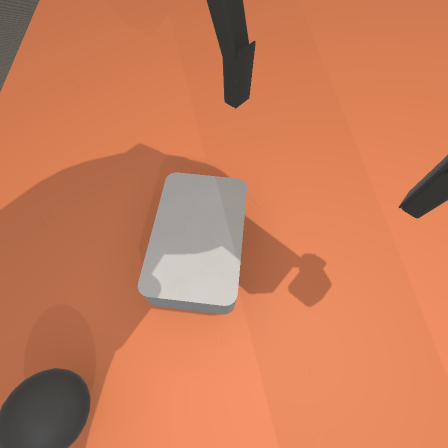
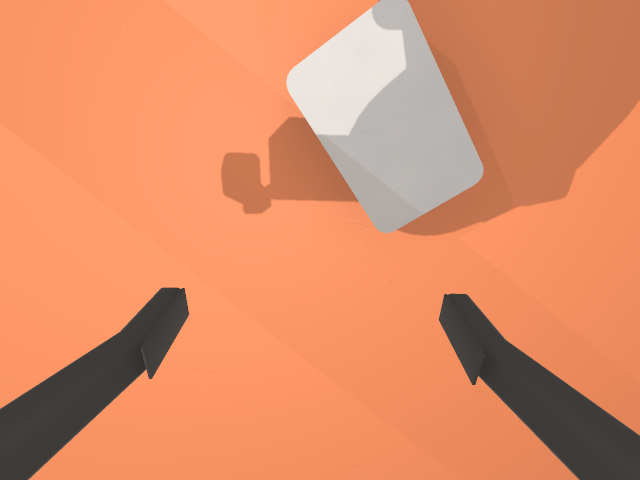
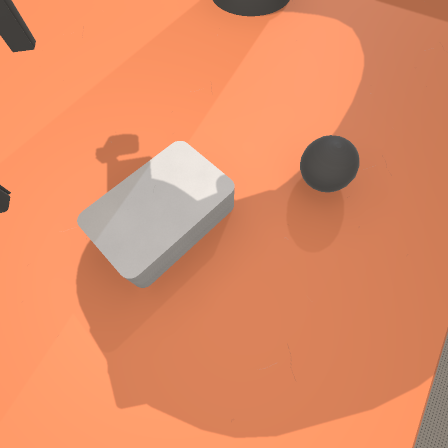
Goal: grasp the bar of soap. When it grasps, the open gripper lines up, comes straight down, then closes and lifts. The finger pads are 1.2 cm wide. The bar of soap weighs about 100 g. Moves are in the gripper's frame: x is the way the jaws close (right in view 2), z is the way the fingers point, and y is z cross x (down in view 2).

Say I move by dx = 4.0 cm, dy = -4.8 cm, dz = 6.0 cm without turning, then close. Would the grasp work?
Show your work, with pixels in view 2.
Open fingertips: (304, 144) and (500, 149)
Their height above the table: 1.8 cm
Way in: clear.
The fingers overlap it by 0.8 cm from their tips.
Width at the pads: 7.5 cm
Once gripped, the pads press on it about 25° from head-on.
Weight: about 100 g
Center of mass: (384, 127), 0.9 cm horizontally from the middle of where it's gripped
The pads can hold that.
Answer: Yes.
